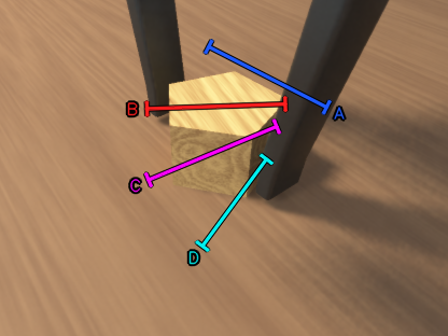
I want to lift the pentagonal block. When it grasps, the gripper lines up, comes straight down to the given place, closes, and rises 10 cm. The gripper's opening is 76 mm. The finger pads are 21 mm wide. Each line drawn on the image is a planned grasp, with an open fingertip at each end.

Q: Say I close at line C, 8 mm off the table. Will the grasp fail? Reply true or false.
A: false
